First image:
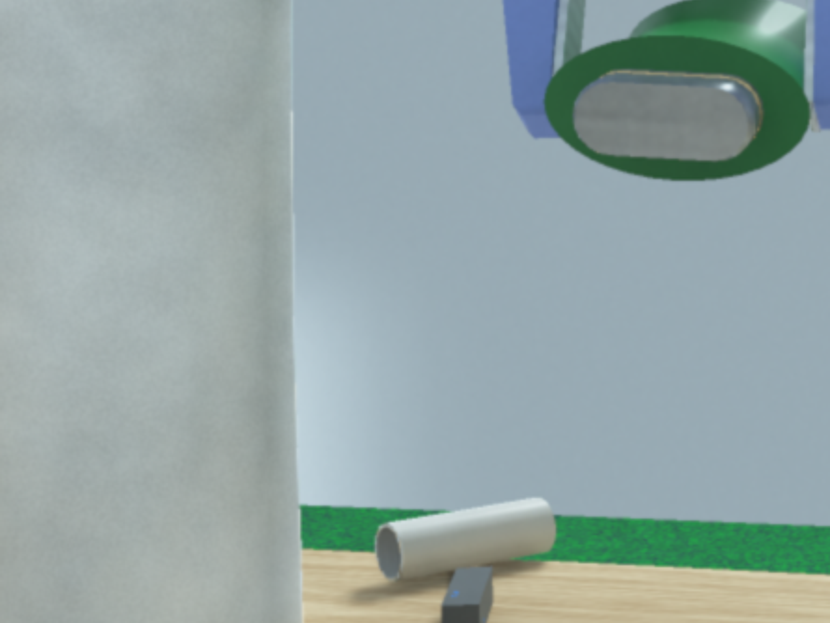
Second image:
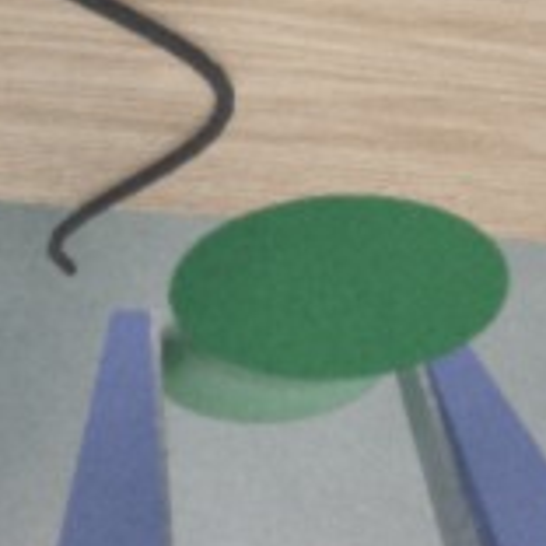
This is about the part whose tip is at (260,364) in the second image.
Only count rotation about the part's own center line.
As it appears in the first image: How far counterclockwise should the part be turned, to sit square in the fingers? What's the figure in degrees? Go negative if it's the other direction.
5
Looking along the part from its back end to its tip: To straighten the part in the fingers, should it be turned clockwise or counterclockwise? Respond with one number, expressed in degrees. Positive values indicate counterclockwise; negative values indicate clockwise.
-5
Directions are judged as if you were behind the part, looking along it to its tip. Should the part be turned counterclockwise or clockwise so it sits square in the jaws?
Clockwise
